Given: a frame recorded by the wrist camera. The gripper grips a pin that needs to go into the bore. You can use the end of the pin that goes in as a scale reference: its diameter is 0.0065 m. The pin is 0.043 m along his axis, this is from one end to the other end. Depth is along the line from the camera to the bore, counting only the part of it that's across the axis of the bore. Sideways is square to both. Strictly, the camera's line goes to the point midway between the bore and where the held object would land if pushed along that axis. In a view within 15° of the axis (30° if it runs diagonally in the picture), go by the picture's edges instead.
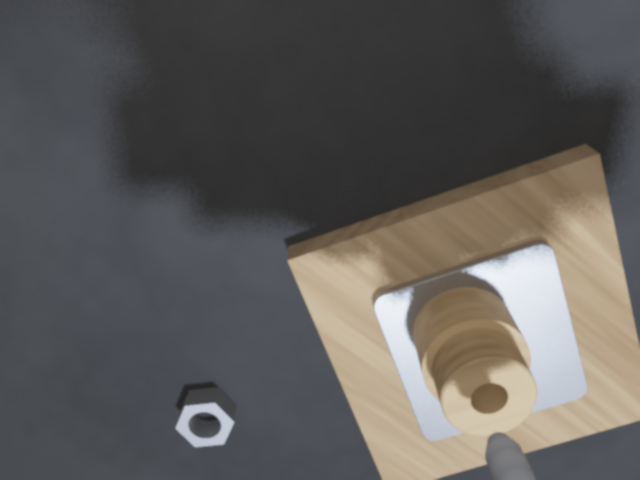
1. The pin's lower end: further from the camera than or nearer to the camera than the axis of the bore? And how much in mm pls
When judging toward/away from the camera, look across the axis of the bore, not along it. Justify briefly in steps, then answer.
Tip at (497, 440), bore at (489, 398)
Gap along the axis ≈ 10.9 mm
Pushed straight in, it lands at (483, 402)
Its miss has a component of 1.9 px further from the camera
Scale that way ≈ 4.16 px/mm
Offset = 1.9 / 4.16 = 0.5 mm
Answer: further, 0.5 mm

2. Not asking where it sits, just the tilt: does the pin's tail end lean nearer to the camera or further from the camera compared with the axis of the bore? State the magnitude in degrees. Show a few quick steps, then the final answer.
If it were straight, the pin would be seen about 43° from end-on
It's seen about 39° from end-on
Its tail end leans 43 - 39 = 4° nearer to the camera, so its tip points further from the camera
Answer: nearer, 4°

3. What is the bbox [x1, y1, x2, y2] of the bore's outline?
[470, 383, 508, 414]

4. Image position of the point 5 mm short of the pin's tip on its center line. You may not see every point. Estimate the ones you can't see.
(505, 458)

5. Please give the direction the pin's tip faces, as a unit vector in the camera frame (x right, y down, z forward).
[0.00, -0.33, 0.94]

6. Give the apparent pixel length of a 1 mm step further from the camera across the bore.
4.2

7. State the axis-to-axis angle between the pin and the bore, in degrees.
4°
